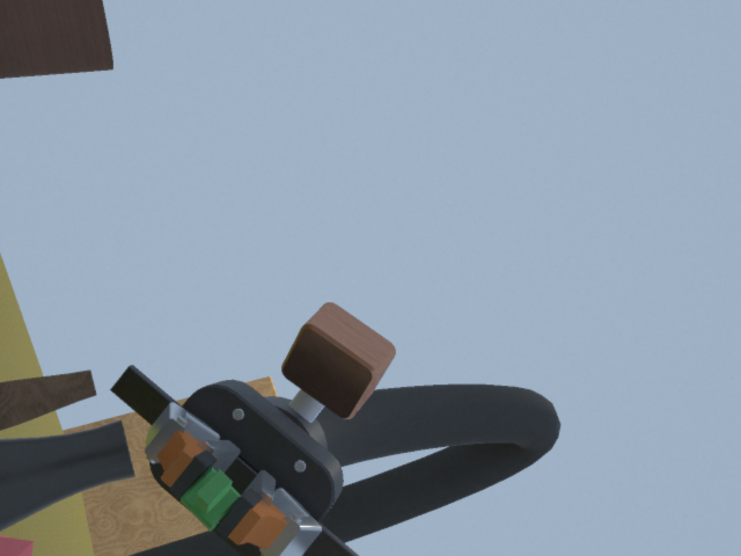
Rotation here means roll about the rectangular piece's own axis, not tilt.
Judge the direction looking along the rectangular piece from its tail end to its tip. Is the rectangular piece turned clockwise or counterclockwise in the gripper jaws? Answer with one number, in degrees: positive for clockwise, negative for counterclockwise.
-4
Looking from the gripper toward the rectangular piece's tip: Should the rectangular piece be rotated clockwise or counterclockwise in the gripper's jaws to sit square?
Clockwise
